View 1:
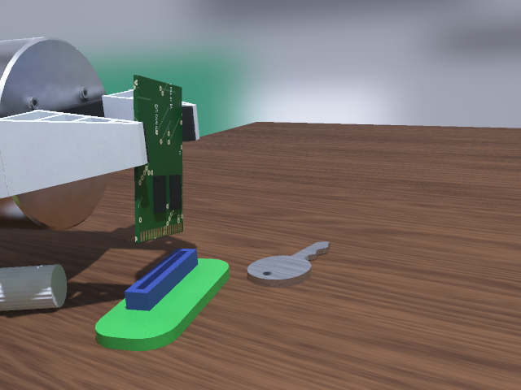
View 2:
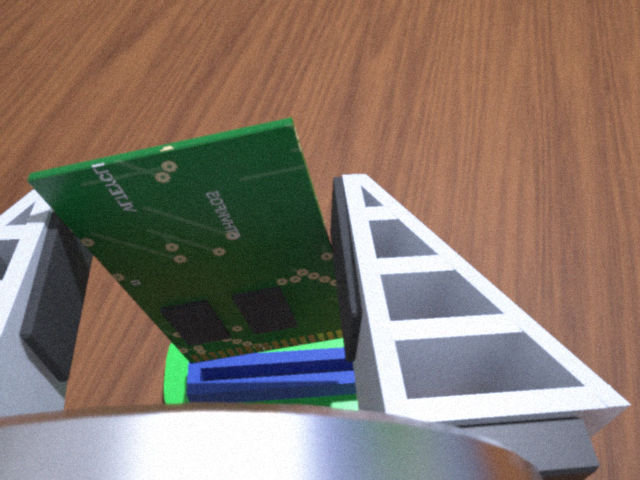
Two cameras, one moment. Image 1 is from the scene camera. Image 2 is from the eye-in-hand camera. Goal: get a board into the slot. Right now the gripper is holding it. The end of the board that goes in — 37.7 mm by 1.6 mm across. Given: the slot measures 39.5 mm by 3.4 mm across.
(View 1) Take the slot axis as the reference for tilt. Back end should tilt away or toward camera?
toward
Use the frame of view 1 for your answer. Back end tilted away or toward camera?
away
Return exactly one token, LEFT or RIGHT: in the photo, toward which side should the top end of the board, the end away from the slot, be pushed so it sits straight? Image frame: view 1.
LEFT
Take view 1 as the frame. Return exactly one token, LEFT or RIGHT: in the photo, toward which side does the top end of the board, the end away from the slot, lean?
RIGHT
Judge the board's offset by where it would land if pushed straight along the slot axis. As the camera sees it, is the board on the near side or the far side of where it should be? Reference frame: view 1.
the far side
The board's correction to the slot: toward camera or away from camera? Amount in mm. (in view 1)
Toward camera, 2.0 mm.
